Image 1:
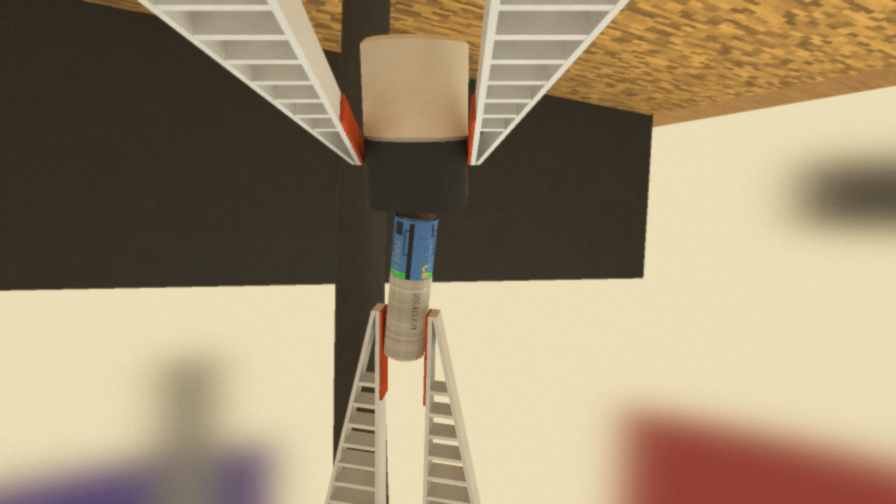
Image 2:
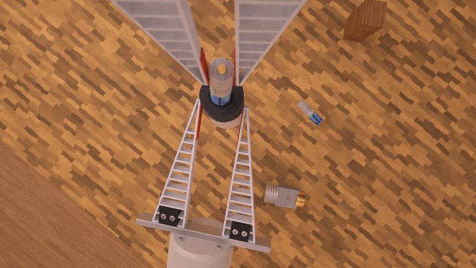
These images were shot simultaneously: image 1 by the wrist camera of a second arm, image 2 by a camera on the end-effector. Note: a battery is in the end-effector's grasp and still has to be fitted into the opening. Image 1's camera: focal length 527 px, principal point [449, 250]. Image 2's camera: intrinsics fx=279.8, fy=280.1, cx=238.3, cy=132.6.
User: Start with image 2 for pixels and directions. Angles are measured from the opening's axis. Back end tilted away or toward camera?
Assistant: toward
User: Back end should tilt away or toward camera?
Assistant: away
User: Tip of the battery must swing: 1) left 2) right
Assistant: 2
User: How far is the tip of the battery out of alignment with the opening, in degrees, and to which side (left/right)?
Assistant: 6 degrees, left
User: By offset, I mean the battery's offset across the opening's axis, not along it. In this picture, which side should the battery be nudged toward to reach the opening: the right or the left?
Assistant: It should be nudged toward the right.
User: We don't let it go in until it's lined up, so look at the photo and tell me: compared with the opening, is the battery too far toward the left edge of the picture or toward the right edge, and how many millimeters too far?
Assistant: Toward the left edge, 0.8 mm
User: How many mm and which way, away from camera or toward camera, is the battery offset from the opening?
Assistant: 1.6 mm toward the camera.
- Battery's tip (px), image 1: [416, 215]
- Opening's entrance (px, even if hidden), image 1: [417, 203]
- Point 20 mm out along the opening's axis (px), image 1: [418, 262]
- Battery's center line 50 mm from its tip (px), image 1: [403, 352]
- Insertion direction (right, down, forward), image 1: [0.00, -0.96, -0.26]
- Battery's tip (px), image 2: [220, 95]
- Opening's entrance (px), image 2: [221, 94]
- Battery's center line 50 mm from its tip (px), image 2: [221, 69]
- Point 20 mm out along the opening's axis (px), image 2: [218, 86]
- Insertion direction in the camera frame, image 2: [0.03, 0.16, 0.99]
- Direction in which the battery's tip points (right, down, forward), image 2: [-0.08, 0.16, 0.98]
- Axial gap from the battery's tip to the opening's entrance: 0.0034 m
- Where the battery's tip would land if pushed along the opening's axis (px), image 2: [221, 97]
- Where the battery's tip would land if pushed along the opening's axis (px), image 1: [416, 204]
